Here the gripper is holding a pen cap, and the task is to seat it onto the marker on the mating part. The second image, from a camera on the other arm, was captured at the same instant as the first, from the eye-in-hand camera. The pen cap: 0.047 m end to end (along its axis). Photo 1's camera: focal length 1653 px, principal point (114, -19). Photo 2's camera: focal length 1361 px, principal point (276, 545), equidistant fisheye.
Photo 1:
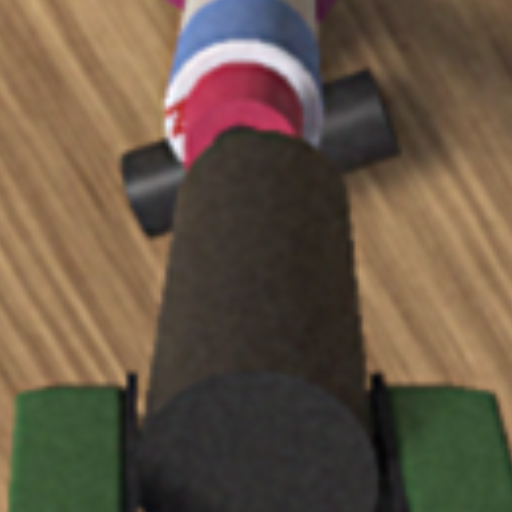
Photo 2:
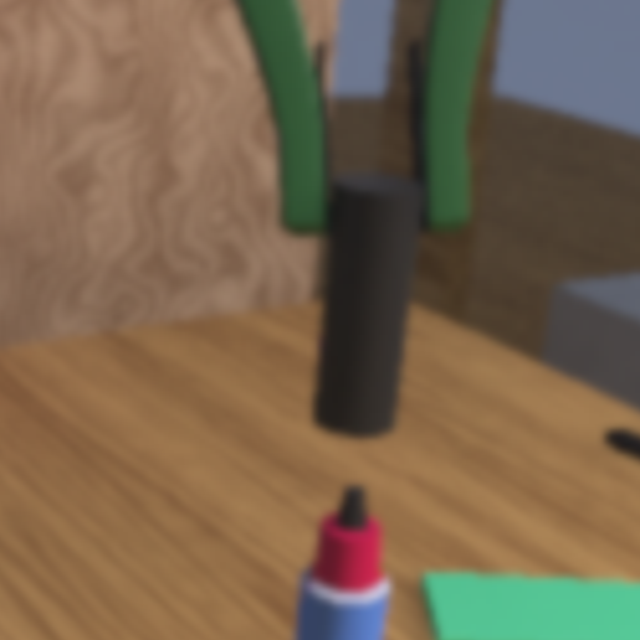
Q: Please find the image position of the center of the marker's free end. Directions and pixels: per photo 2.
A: (355, 488)
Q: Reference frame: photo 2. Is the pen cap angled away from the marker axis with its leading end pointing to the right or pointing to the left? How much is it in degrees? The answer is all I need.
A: 0 degrees
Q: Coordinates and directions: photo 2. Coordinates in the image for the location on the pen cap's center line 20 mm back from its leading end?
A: (363, 324)
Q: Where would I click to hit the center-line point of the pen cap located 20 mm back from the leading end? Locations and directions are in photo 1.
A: (260, 301)
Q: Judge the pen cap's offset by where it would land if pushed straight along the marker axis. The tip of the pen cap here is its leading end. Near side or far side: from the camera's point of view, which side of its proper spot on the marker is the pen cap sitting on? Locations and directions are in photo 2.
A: Near side
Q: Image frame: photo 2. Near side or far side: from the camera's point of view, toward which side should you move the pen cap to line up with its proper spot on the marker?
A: Far side
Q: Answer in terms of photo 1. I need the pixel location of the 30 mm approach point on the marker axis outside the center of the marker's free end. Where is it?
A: (231, 309)
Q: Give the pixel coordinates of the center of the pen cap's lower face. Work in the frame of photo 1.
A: (262, 209)
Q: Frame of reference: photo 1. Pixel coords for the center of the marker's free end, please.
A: (239, 182)
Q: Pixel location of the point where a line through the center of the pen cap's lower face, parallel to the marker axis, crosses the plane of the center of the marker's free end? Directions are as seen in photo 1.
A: (264, 150)
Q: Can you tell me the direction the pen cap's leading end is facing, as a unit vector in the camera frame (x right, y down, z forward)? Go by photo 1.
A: [0.10, -0.26, 0.96]
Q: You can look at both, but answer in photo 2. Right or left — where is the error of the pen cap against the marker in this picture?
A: Left
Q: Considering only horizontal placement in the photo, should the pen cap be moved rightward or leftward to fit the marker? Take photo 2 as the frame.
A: It should be moved rightward.
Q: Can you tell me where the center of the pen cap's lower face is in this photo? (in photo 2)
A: (353, 422)
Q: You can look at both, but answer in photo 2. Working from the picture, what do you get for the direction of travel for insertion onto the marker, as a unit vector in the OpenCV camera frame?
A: [-0.08, 0.88, 0.46]
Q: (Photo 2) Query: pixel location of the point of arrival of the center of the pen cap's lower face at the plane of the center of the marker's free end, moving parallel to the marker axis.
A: (345, 496)
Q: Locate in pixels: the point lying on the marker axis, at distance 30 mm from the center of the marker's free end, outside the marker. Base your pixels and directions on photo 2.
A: (370, 347)
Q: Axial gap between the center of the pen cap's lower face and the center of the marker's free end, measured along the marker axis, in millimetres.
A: 15.8 mm
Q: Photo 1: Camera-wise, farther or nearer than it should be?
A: Nearer
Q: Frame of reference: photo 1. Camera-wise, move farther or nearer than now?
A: Farther
